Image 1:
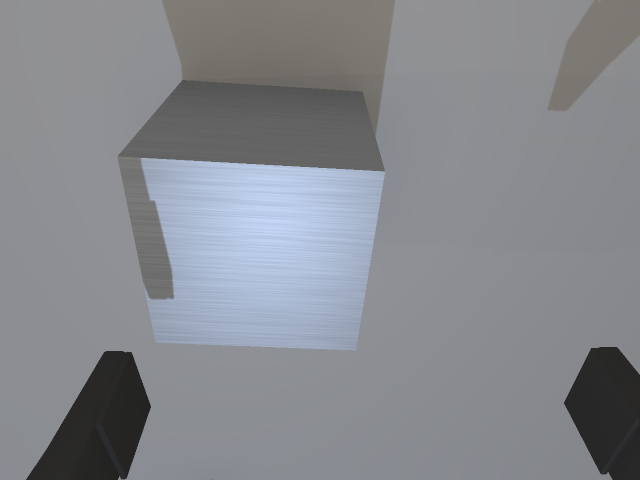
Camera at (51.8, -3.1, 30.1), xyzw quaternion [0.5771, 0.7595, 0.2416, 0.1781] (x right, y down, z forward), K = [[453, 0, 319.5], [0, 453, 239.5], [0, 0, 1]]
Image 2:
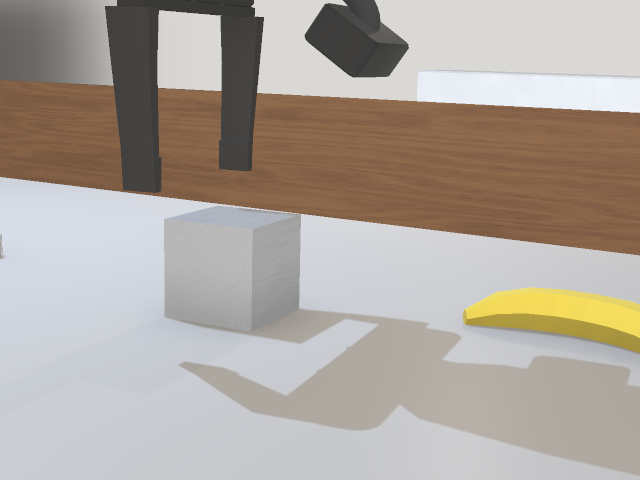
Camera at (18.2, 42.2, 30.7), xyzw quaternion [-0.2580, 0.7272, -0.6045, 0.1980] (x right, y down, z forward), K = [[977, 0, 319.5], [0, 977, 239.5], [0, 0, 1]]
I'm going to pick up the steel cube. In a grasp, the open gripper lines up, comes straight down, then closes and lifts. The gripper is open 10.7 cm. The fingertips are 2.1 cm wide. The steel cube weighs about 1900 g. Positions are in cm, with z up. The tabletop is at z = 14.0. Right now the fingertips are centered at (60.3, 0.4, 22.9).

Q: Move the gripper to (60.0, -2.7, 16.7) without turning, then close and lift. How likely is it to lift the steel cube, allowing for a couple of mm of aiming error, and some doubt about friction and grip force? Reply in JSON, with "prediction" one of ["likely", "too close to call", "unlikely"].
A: {"prediction": "too close to call"}

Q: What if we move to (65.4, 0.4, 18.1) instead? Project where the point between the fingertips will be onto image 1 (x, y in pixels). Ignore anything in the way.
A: (308, 360)

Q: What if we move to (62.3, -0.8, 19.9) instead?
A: (296, 332)

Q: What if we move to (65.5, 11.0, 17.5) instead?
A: (540, 390)

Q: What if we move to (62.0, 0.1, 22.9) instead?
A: (330, 415)

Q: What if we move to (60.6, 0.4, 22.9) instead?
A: (357, 383)

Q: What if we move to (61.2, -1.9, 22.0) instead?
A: (264, 355)

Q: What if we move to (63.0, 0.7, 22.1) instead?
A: (337, 413)
